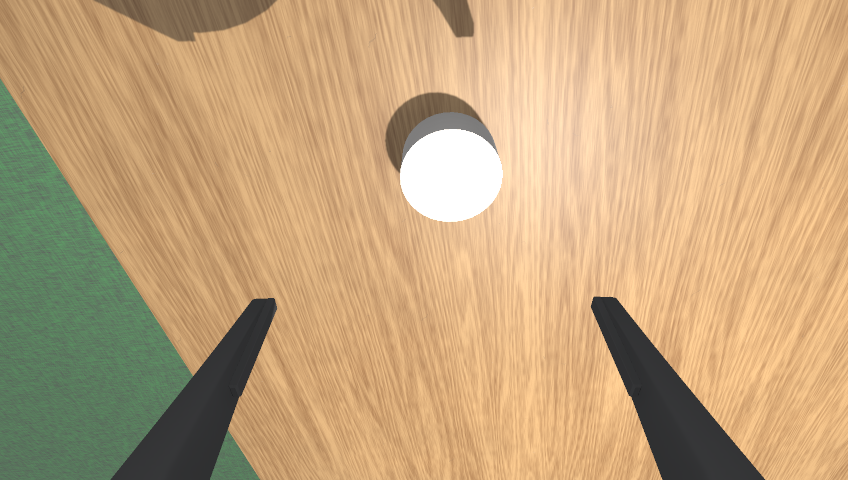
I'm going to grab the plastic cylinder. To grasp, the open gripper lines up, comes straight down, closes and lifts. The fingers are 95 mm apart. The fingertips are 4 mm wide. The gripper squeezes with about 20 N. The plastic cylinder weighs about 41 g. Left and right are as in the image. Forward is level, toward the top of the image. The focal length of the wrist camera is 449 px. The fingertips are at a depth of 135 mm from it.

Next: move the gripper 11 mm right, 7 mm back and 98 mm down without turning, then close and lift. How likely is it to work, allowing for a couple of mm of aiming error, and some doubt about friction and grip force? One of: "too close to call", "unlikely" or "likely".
too close to call

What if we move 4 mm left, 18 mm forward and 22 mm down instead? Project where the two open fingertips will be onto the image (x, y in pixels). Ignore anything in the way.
[273, 212] and [569, 210]
